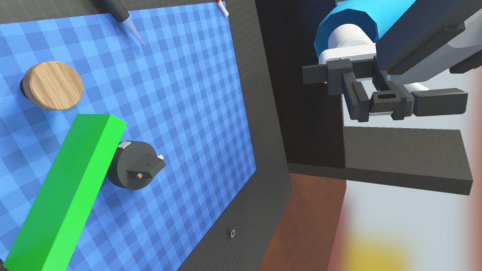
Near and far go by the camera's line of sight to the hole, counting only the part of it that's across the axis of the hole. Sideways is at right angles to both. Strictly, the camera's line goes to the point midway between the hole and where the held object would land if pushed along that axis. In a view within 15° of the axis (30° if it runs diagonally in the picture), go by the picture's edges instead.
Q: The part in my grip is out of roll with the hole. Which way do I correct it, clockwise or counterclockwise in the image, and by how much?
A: Clockwise, by 10°.
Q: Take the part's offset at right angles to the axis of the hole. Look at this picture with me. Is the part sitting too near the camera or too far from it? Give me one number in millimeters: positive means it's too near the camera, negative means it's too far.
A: -1.5 mm
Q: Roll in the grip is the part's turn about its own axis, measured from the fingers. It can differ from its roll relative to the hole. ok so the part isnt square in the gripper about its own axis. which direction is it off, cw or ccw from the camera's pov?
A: ccw
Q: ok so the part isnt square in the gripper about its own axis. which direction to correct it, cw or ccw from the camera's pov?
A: cw
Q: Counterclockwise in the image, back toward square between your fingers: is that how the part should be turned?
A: No
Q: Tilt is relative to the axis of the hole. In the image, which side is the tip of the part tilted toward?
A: Left
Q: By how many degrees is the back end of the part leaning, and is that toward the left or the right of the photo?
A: 17°, toward the right.
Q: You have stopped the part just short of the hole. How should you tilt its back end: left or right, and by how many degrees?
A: Left, 17°
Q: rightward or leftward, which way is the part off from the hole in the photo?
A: leftward
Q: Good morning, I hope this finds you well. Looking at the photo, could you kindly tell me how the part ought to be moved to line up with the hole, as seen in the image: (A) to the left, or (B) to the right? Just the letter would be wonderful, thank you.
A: B
